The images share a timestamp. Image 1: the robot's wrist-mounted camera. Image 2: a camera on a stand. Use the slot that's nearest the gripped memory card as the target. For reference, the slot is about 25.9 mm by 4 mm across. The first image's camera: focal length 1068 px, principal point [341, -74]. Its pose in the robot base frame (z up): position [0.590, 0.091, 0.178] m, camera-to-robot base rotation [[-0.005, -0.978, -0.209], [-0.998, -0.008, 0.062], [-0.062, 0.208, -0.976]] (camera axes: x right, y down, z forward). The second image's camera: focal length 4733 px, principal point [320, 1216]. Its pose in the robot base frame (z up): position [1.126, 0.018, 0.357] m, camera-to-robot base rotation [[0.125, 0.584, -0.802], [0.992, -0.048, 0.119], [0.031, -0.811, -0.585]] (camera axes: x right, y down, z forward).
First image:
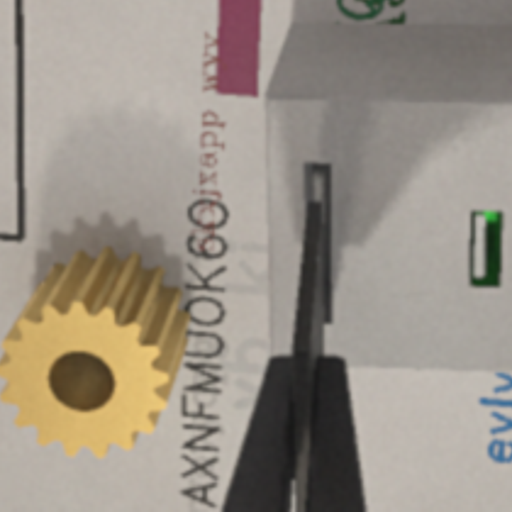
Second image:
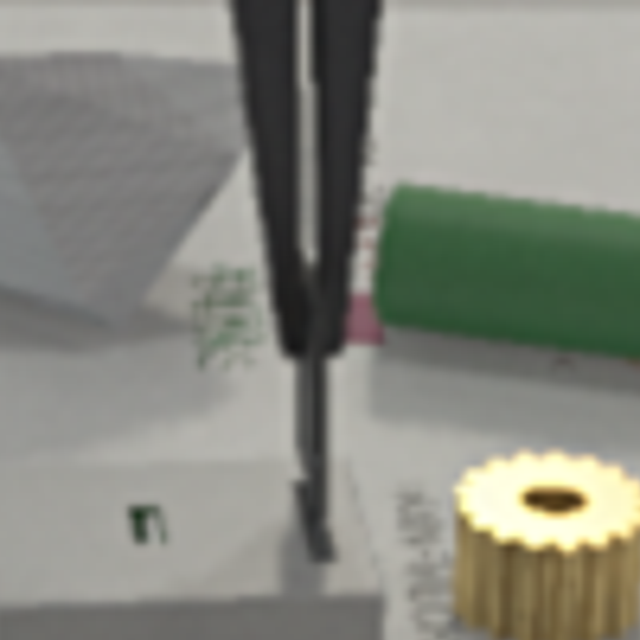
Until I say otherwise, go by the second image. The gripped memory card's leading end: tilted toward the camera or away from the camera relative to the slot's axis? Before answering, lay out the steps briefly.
If it were straight, the gripped memory card would be seen about 63° from end-on
It's seen about 67° from end-on
Its back end leans 67 - 63 = 4° away from the camera, so its leading end points toward the camera
=> Toward
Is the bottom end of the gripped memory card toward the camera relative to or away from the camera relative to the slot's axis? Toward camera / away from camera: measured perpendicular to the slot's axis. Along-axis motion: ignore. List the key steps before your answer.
The second image: leading end at [313, 486], slot at [314, 520]
The first image: leading end at [315, 274], slot at [318, 244]
Let g be the gap along the axis, d the offset away from the second image's camera, and s the offset to the right in the second image
s ≈ -0.3 mm
In the second image it looks 4.8 mm out along the axis: 0.89 g + 0.46 d = 4.8
In the first image it looks 4.1 mm out along the axis: 0.49 g + 0.87 d + 0.02 s = 4.1
Solving: g = 4.2 mm, d = 2.4 mm
=> Away
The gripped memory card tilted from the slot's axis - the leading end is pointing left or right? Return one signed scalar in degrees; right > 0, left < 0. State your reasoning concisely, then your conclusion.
Leading end at [313, 486]
30 mm back along its center line: [310, 291]
If it were straight, that would be at [319, 296]
The difference has a component of 9.7 px left
At about 7.02 px/mm, that's 9.7 / 7.02 = 1.4 mm
Its back end leans asin(1.4 / 30) = 3° that way, so its leading end points right
=> 3
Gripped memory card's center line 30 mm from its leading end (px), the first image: [303, 426]
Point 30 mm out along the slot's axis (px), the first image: [297, 370]
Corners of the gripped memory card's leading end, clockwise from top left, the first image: [307, 200], [322, 200], [324, 346], [310, 346]
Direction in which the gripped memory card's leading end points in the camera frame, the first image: [0.02, -0.27, 0.96]
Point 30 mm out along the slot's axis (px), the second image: [320, 331]
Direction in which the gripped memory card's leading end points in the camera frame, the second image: [0.01, 0.85, 0.53]
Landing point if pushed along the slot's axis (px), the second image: [312, 512]
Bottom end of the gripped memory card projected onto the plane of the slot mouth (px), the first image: [318, 259]
